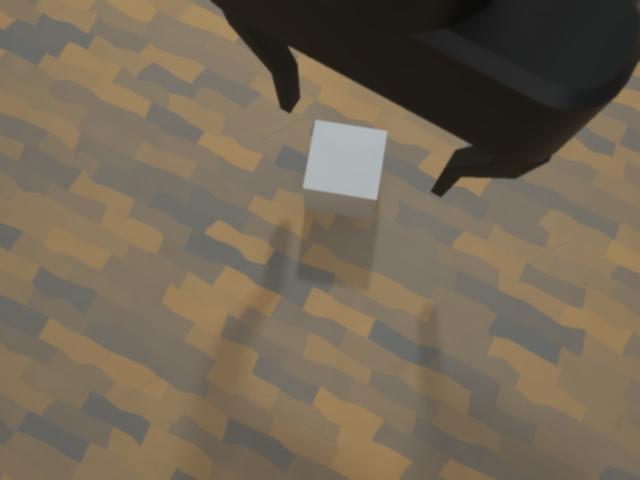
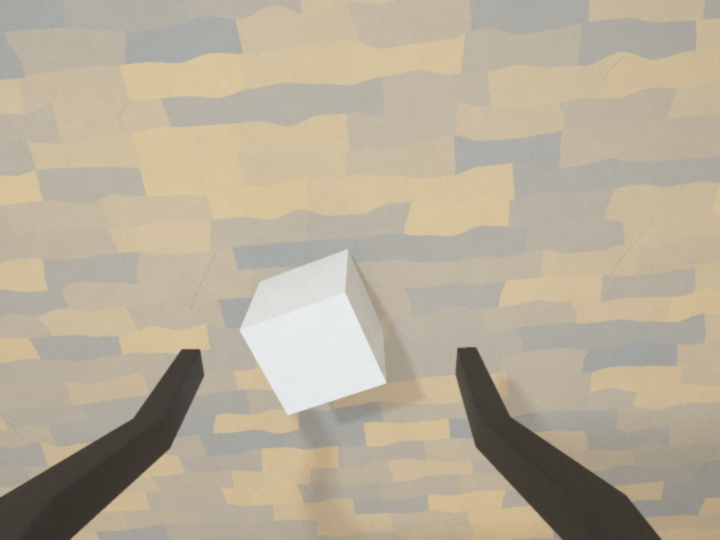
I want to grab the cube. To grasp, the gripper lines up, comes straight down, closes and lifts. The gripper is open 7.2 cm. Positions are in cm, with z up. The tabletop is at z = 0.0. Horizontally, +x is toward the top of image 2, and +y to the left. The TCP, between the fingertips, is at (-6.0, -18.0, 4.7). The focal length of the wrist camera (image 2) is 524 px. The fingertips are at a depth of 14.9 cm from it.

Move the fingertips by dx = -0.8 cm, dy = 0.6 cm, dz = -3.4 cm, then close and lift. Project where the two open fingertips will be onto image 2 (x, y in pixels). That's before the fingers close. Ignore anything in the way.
(214, 326) and (421, 325)

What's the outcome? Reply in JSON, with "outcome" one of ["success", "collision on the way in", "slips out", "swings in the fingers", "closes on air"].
{"outcome": "success"}

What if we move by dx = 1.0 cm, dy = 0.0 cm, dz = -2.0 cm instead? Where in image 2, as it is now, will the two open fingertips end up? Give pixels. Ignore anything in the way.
(216, 298) and (447, 297)

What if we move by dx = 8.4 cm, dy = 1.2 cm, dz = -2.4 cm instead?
(141, 40) and (418, 37)

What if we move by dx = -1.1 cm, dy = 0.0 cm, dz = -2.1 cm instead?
(224, 353) and (443, 352)
